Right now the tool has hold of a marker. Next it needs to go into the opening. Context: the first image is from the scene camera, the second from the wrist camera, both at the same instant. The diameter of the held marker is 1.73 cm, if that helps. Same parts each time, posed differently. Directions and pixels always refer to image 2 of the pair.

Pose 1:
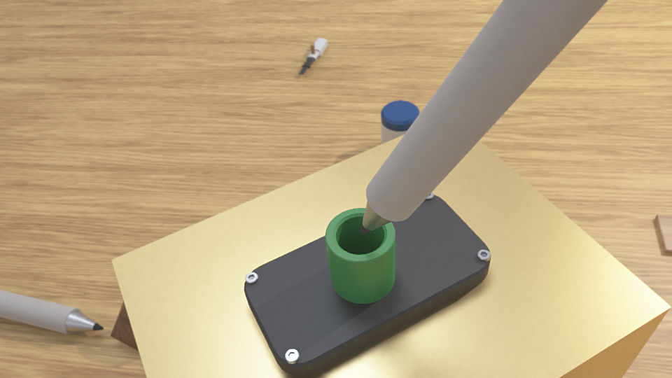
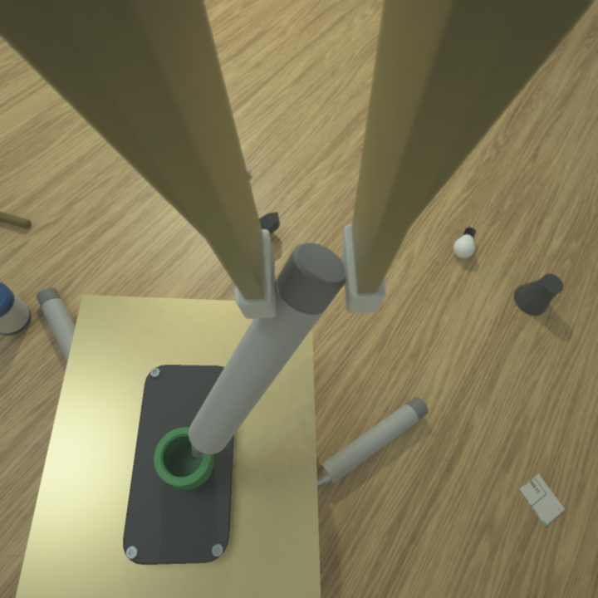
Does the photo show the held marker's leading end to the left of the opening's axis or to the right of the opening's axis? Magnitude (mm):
6 mm right
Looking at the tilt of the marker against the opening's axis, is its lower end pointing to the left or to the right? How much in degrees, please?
19 degrees left
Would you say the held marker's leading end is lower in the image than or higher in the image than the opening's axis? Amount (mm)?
2 mm lower
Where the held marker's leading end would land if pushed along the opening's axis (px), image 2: [195, 459]

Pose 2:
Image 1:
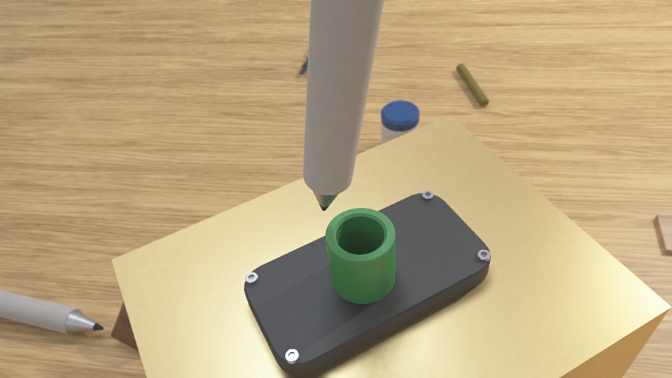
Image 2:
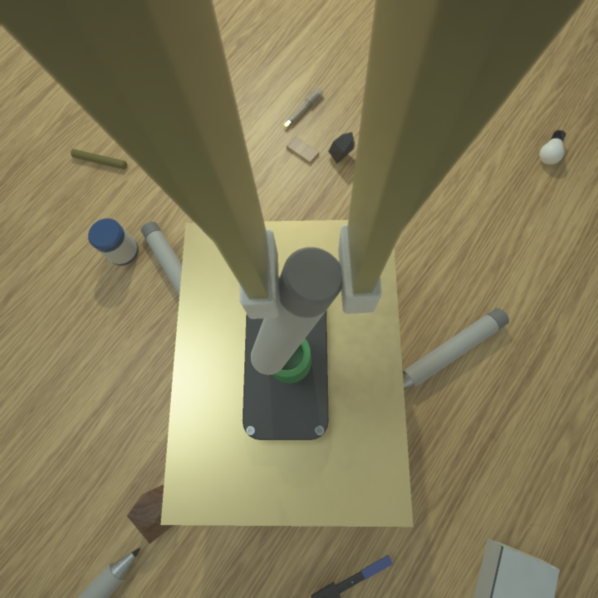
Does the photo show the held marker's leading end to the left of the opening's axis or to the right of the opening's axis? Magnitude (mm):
12 mm left
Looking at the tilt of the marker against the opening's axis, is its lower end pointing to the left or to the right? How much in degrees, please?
13 degrees left
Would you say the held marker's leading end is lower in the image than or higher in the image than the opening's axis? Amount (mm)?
8 mm lower
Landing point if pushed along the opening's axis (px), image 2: [264, 368]

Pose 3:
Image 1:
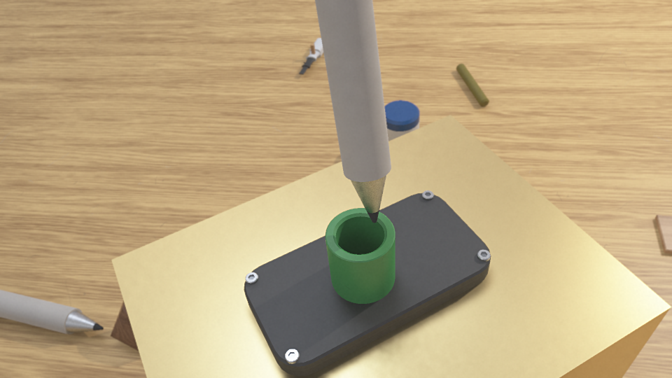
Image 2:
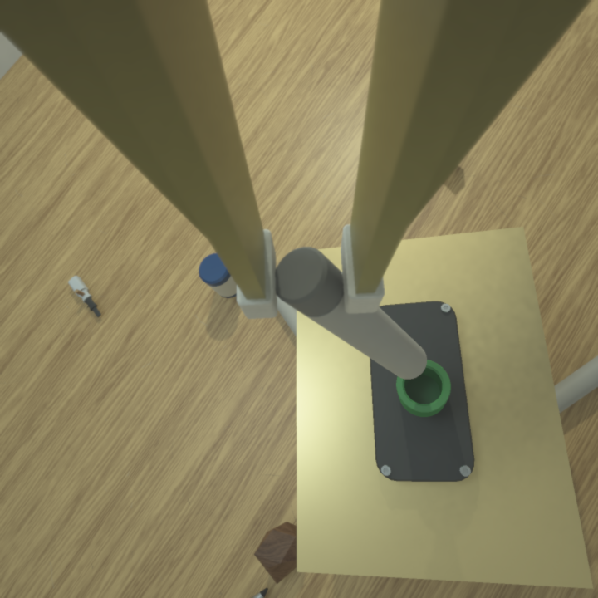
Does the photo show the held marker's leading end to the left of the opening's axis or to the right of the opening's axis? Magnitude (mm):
0 mm
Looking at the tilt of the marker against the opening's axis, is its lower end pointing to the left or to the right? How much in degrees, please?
15 degrees right
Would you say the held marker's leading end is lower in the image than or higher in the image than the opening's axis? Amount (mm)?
7 mm higher
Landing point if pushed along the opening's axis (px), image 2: [421, 372]

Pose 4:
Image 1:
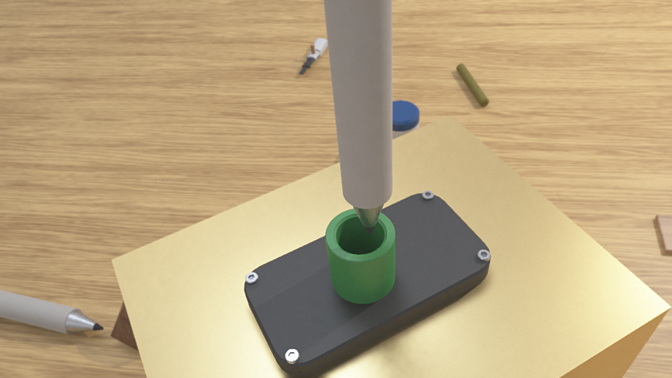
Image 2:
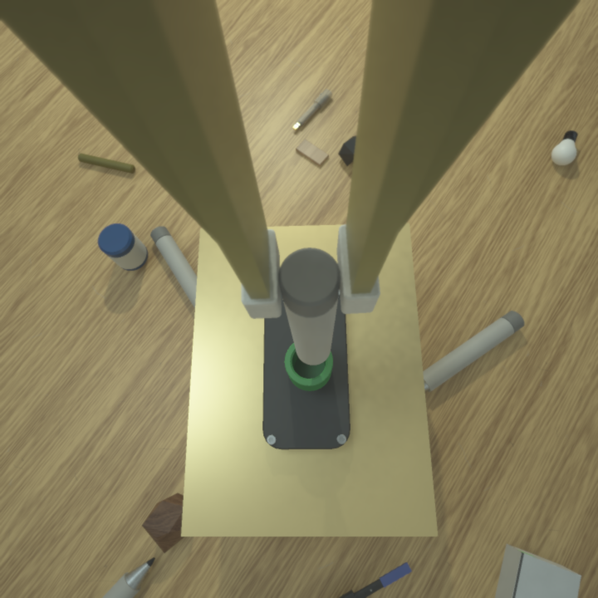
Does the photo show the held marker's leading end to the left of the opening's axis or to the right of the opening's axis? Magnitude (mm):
3 mm right
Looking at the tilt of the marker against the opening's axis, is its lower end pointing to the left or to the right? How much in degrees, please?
0 degrees
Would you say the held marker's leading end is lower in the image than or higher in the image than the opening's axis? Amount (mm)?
3 mm higher
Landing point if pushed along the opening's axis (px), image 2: [313, 356]
